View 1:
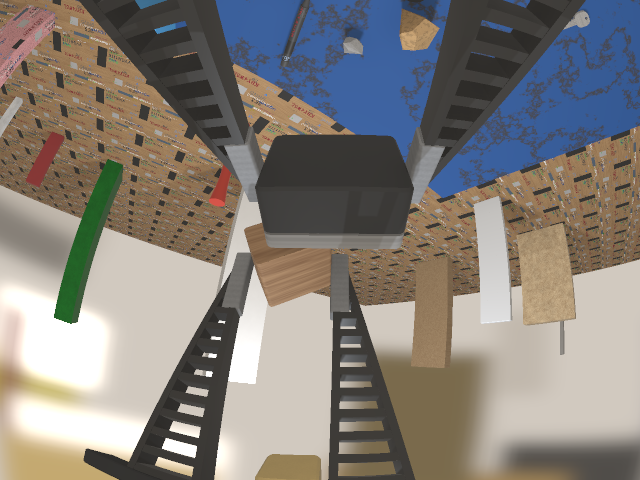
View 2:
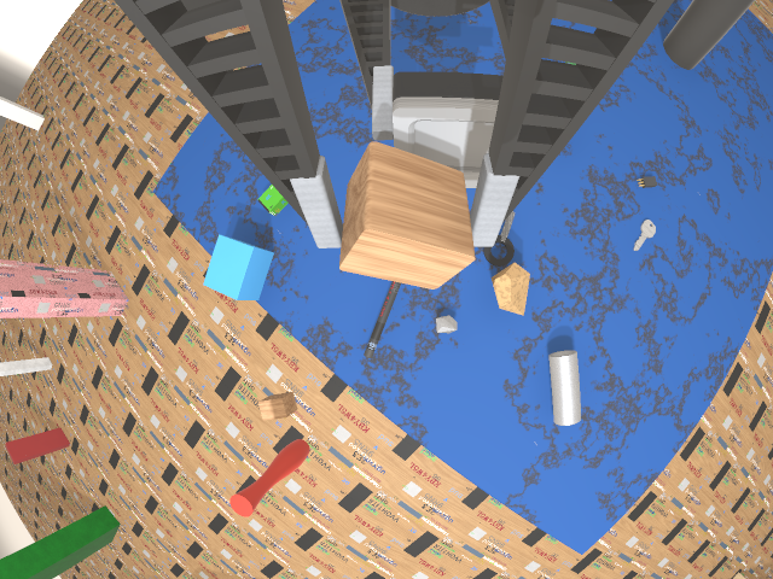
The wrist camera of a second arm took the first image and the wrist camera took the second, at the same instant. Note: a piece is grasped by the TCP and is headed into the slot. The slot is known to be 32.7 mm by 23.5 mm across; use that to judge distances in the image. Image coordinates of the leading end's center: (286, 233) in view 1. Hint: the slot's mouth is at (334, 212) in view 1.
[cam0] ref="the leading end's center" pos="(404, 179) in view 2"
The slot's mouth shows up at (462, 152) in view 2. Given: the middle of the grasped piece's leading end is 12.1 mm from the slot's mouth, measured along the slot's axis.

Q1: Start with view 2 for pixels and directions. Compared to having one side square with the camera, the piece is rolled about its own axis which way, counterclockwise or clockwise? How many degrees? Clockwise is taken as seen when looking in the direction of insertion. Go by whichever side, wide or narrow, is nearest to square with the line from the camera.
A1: Clockwise, 26°
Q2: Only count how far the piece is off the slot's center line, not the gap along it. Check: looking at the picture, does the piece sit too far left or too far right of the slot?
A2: Too far left
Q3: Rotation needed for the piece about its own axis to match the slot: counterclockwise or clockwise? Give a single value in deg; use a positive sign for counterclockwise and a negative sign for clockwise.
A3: +26
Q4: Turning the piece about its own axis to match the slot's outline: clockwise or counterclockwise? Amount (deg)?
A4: Counterclockwise, 26°
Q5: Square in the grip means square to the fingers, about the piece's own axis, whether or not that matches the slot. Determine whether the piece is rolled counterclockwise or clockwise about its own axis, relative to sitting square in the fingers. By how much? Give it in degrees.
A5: Clockwise, 26°
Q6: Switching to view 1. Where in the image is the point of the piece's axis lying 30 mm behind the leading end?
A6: (293, 277)
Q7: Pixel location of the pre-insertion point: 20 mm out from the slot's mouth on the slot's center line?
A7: (334, 249)
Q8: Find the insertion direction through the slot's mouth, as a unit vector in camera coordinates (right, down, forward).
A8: [-0.03, -0.71, -0.71]
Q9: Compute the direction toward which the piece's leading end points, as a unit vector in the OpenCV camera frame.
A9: [-0.03, -0.70, -0.71]
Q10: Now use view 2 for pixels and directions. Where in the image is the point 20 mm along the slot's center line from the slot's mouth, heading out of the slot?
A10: (469, 196)
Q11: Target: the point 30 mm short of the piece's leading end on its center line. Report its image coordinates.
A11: (405, 261)
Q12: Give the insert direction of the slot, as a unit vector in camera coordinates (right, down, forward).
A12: [0.02, -0.90, 0.43]
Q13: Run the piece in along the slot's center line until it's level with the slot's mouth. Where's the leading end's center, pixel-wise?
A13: (404, 153)
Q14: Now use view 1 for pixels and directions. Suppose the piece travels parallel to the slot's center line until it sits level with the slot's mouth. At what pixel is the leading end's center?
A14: (282, 210)
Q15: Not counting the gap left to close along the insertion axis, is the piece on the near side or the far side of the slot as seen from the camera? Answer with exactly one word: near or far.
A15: far
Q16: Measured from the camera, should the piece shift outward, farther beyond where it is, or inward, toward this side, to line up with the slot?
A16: Inward
